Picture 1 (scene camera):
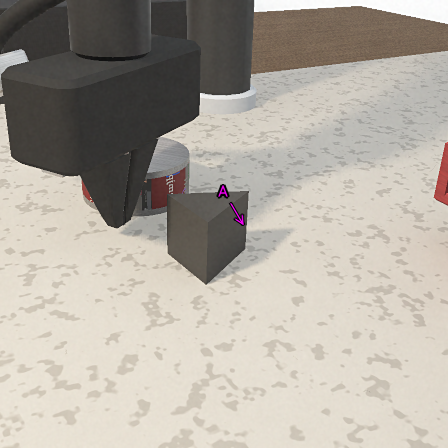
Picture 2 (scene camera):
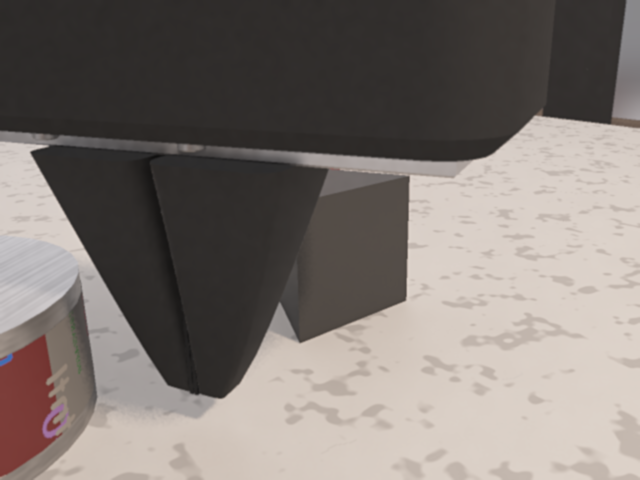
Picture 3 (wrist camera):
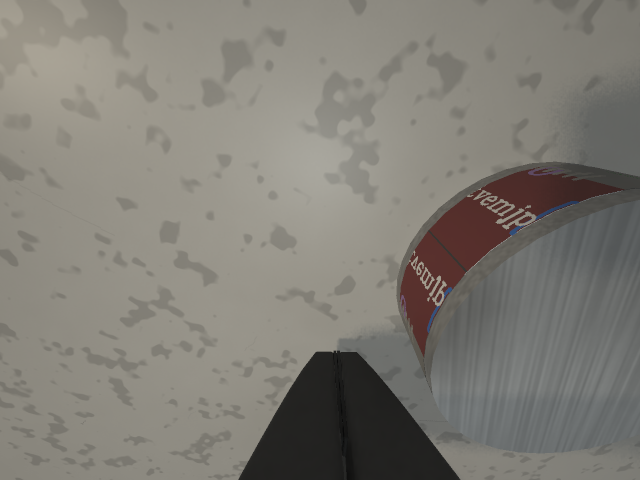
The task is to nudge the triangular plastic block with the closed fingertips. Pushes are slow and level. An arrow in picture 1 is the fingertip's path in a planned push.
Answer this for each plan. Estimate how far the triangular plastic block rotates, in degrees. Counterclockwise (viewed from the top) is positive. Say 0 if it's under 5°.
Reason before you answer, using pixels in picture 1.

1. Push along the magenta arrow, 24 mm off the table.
Center of mass: (207, 232)
Path: (230, 203) to (242, 223)
Looking along the push, its line passes 25 mm left of the center of mass.
Pushing on the left turns it clockwise.
Answer: -46
